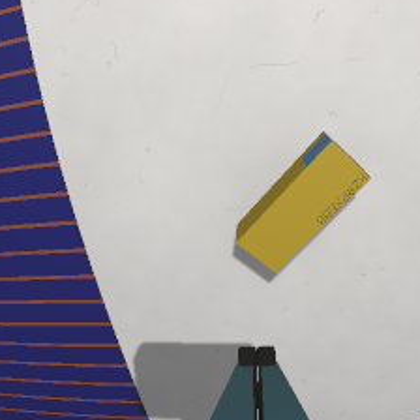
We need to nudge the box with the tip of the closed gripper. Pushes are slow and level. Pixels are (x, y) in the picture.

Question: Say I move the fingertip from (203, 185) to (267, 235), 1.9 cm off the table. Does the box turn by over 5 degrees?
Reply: Yes
